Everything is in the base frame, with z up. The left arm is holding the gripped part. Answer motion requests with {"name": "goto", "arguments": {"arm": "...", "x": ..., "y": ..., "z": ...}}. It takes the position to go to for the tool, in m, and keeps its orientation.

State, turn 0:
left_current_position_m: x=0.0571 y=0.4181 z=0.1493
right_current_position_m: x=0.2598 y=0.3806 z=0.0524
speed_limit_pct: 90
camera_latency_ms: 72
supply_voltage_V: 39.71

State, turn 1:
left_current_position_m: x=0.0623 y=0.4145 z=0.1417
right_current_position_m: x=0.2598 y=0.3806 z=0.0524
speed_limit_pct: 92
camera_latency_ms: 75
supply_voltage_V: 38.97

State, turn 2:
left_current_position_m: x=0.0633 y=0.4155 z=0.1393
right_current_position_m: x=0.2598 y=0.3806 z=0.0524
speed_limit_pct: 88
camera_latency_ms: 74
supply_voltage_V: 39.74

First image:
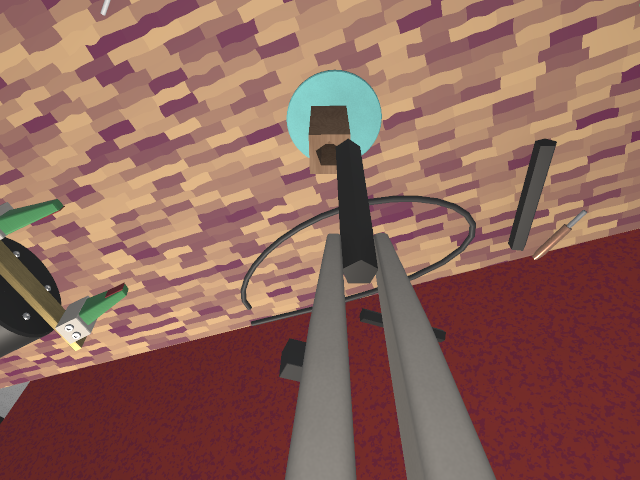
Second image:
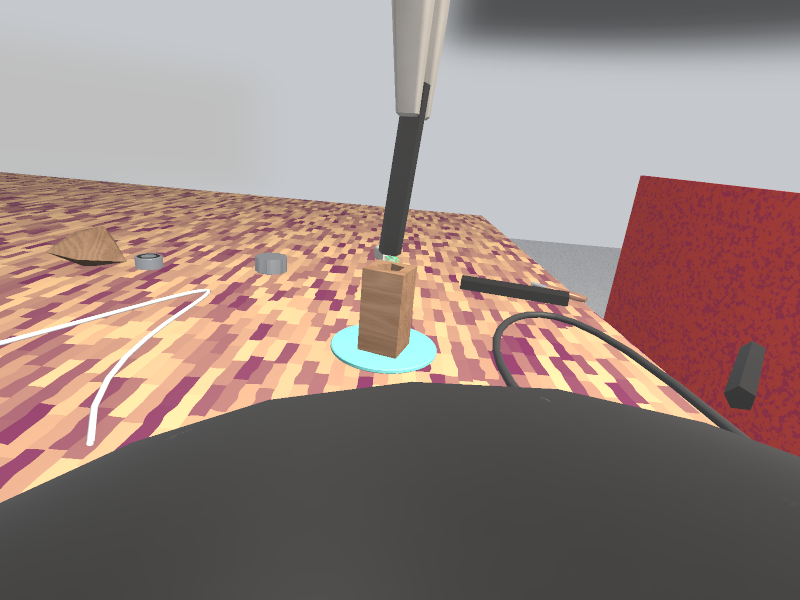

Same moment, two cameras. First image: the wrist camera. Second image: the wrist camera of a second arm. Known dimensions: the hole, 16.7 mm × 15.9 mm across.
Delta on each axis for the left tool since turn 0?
x=0.0062 y=-0.0026 z=-0.0100
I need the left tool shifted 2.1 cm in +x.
{"name": "goto", "arguments": {"arm": "left", "x": 0.0843, "y": 0.4155, "z": 0.1393}}
